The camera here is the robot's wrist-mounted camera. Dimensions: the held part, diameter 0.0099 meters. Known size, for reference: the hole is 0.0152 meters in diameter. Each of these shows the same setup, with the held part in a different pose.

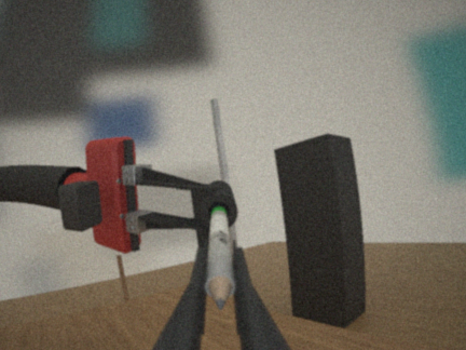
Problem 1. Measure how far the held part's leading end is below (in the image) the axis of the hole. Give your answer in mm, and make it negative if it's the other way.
-2.0
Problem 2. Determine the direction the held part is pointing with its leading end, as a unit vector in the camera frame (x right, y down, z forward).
[0.00, -0.28, 0.96]
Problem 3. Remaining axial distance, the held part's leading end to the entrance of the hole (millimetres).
Can't tell exactly from nearly end-on: roughly 0 to 20 mm. A side view would settle it.

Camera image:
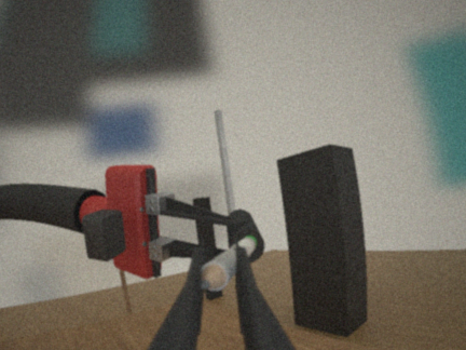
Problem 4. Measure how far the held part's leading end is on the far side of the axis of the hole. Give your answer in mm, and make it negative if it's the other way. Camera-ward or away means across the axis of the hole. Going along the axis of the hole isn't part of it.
-8.2
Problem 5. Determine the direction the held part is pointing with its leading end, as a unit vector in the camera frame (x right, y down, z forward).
[0.23, -0.04, 0.97]
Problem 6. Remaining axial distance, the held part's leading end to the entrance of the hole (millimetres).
16.5 mm

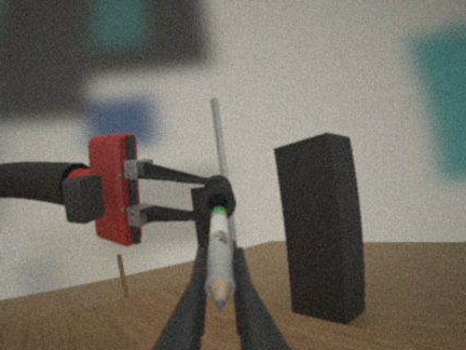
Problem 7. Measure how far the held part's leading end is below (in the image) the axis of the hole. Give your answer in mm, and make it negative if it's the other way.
1.9
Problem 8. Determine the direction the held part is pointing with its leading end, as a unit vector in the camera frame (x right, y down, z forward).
[0.00, -0.28, 0.96]
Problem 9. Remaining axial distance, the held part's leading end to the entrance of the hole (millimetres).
Can't tell exactly from nearly end-on: roughly 8 to 29 mm. A side view would settle it.

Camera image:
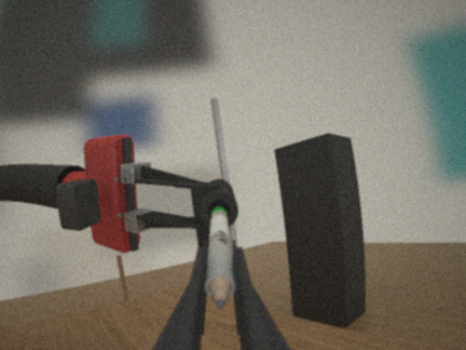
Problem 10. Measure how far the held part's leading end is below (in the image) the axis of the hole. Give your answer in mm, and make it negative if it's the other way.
0.0
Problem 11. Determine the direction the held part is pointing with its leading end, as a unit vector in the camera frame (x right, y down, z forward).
[0.00, -0.28, 0.96]
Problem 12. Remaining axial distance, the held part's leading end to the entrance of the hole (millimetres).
Can't tell exactly from nearly end-on: roughly 0 to 16 mm. A side view would settle it.

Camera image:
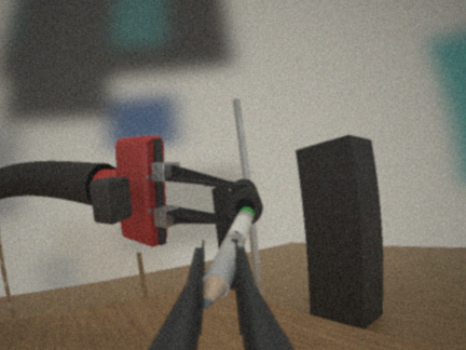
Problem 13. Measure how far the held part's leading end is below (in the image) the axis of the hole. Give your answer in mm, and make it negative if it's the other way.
-2.1
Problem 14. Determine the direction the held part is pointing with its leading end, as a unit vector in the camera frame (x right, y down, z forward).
[0.20, -0.28, 0.94]
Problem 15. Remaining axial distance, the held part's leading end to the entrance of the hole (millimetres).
Can't tell exactly from nearly end-on: roughly 12 to 34 mm. A side view would settle it.

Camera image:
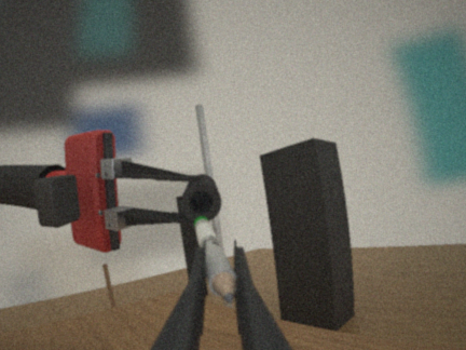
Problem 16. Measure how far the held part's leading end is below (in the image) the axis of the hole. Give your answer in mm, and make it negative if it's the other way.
13.8
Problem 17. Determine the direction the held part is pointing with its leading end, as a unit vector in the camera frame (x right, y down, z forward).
[-0.14, -0.20, 0.97]
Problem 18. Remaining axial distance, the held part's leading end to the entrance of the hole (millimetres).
Can't tell exactly from nearly end-on: roughly 0 to 9 mm. A side view would settle it.

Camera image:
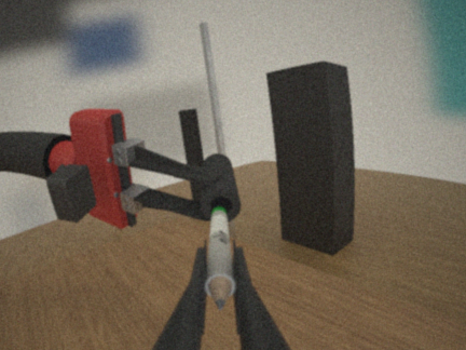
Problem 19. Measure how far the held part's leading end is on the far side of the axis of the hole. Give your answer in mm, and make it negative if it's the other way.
2.3
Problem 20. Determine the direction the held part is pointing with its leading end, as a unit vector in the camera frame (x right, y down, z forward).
[0.00, -0.28, 0.96]
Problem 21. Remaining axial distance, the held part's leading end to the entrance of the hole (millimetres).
4.7 mm

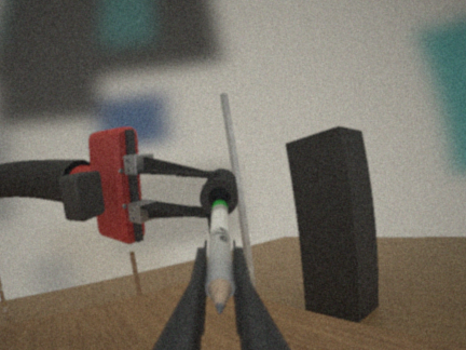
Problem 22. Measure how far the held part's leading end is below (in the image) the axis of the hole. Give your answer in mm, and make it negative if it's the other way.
3.9
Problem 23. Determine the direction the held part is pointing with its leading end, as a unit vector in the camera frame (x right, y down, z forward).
[0.00, -0.33, 0.94]
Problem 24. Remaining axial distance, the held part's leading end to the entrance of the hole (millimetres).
Can't tell exactly from nearly end-on: roughly 0 to 18 mm. A side view would settle it.
